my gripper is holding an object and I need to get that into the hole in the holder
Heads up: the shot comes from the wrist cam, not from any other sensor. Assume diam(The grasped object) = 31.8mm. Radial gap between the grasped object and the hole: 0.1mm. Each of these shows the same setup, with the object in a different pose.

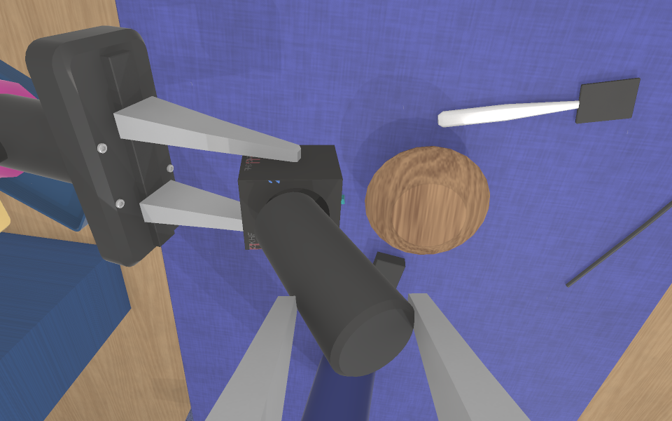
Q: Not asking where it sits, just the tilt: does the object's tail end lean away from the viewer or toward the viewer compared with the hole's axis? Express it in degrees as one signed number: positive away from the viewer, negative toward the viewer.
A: -3
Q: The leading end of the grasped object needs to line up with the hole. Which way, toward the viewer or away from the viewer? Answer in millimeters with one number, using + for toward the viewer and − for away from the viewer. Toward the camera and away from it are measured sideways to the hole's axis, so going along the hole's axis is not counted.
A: -3
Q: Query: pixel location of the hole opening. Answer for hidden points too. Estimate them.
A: (296, 216)

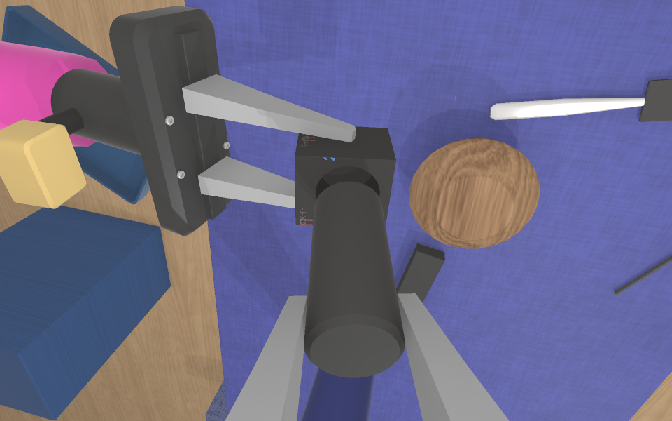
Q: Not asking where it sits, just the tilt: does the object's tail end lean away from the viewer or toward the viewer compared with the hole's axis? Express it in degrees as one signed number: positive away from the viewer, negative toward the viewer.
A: 0
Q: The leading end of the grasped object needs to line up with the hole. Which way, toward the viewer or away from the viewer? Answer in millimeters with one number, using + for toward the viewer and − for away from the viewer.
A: 0
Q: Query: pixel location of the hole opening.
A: (347, 194)

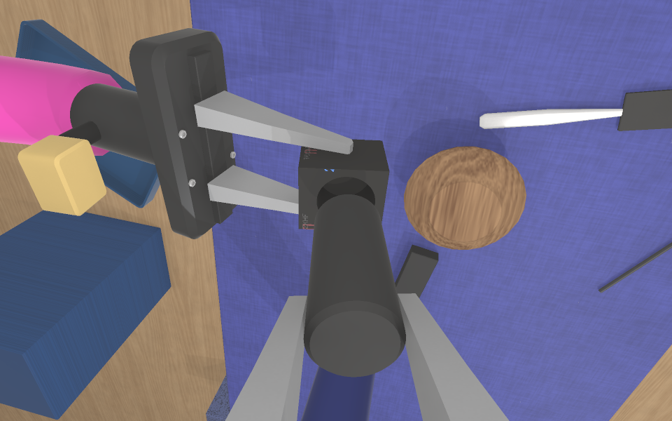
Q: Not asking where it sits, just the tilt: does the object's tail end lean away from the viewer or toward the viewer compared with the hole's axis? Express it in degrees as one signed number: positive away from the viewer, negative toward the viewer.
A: -8
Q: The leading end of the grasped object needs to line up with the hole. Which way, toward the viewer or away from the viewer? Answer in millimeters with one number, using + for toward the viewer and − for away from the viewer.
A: -6
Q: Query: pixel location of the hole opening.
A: (345, 202)
